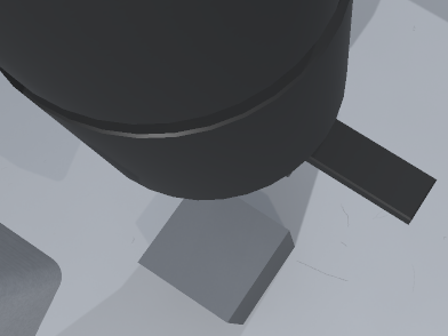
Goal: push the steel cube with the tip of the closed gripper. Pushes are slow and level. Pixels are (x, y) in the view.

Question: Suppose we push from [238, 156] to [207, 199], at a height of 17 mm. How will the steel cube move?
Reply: It slides, and turns counterclockwise by about 5° (seen from above).
